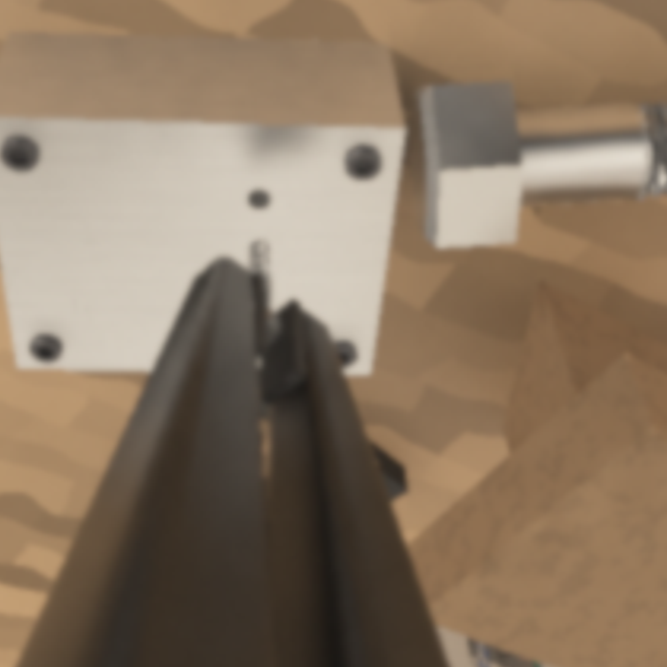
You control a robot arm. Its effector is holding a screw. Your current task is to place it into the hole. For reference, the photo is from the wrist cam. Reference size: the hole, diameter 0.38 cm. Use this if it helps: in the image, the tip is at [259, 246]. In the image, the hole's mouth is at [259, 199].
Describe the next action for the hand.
It's lined up and straight, so slide it straight in.
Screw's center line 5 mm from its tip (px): [259, 268]
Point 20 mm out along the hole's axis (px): [260, 285]
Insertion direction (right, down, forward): [-0.01, -0.66, 0.75]
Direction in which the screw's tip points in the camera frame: [-0.01, -0.66, 0.75]
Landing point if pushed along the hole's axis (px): [259, 199]
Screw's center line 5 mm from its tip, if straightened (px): [259, 268]
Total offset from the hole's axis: 0.00 cm
